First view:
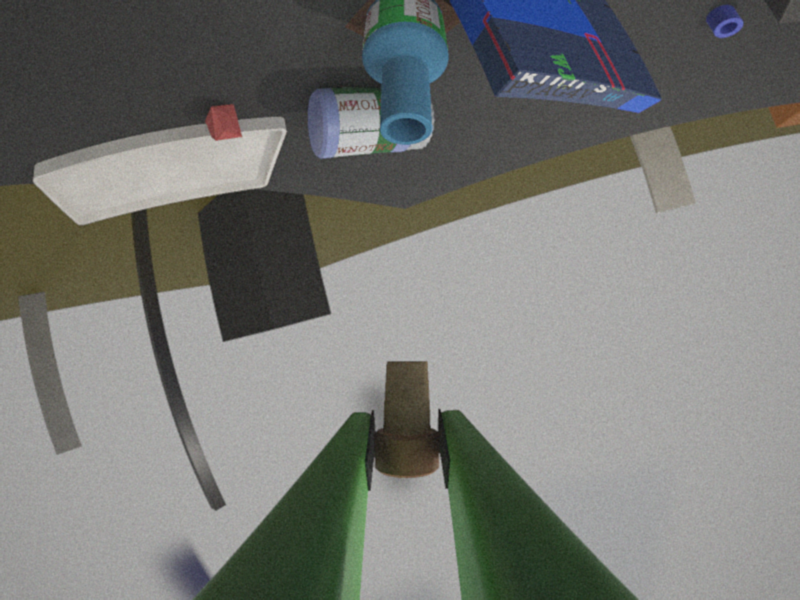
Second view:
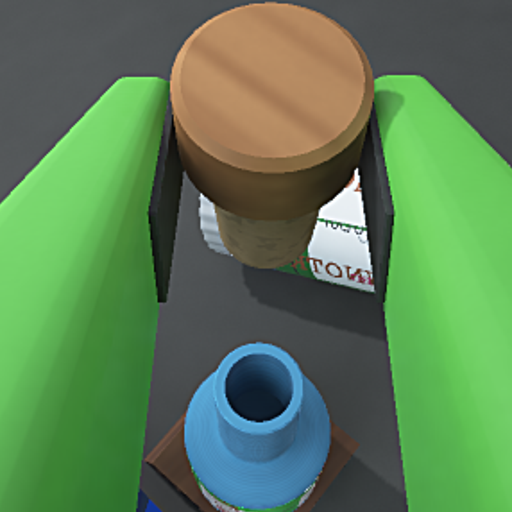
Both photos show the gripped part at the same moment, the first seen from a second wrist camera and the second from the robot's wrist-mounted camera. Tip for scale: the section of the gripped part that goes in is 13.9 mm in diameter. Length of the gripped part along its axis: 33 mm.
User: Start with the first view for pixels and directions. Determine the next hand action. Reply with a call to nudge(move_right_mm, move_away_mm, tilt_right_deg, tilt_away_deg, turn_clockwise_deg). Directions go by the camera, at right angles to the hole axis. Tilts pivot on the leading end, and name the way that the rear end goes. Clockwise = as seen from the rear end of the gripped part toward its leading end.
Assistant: nudge(0.1, -0.2, 0, 0, 0)
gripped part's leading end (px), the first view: [407, 361]
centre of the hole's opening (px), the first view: [406, 130]
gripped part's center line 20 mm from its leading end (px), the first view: [406, 427]
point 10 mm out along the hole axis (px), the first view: [406, 151]
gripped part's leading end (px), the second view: [266, 224]
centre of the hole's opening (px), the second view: [259, 387]
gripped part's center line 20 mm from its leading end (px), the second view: [269, 146]
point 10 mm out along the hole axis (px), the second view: [259, 374]
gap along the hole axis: 81.9 mm
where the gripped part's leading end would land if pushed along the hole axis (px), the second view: [259, 386]
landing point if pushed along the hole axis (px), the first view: [405, 130]
